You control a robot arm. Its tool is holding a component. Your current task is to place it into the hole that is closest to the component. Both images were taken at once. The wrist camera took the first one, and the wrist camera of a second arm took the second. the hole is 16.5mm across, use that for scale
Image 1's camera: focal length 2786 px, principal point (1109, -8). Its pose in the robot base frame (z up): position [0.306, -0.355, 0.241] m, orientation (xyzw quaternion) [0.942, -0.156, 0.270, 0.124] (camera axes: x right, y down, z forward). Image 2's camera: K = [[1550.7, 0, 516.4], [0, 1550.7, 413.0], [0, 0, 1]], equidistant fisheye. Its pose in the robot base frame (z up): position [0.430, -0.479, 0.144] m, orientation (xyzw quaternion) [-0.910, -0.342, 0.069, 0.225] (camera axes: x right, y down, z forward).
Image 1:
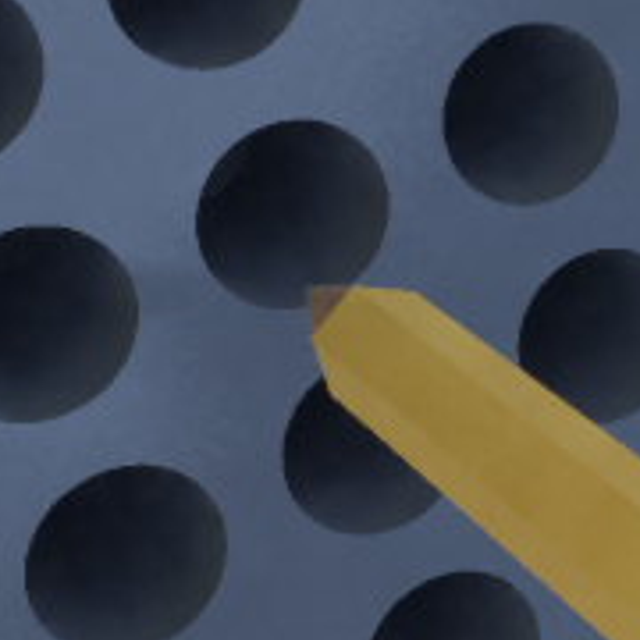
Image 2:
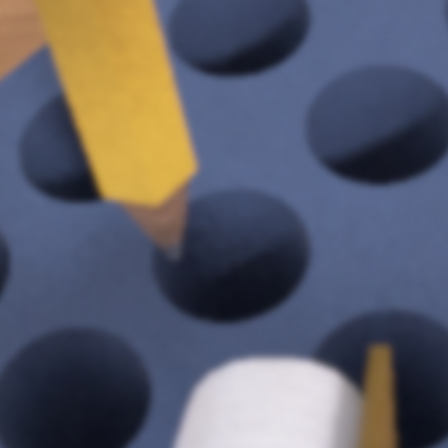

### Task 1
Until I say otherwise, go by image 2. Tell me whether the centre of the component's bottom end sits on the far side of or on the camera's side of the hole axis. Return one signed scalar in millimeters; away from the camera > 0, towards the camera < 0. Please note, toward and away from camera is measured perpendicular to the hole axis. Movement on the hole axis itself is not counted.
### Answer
-1

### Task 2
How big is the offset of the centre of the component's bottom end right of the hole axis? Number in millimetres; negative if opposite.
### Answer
-6

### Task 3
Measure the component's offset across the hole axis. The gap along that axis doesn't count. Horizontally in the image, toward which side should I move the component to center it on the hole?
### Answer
The right.

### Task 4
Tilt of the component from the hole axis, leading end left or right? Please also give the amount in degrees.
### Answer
1 deg right

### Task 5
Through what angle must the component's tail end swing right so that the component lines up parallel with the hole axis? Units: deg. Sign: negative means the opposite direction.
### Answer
+1

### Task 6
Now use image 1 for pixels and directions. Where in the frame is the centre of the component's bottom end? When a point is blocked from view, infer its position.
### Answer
(309, 291)

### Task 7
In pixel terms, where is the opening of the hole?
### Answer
(294, 214)

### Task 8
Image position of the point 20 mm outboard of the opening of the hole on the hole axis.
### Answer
(372, 269)

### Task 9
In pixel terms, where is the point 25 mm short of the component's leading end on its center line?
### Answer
(413, 375)

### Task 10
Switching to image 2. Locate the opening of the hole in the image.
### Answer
(230, 254)

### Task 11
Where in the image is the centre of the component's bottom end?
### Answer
(174, 255)

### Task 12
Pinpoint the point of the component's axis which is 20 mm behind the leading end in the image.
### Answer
(136, 134)

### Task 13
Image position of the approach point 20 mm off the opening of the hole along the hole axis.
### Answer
(203, 134)

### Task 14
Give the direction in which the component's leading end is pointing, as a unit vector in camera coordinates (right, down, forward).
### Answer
[-0.02, 0.45, 0.89]

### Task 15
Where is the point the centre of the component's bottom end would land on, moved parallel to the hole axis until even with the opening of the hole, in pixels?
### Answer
(181, 278)

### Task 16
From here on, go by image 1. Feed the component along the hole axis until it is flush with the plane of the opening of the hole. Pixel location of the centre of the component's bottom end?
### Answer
(294, 279)
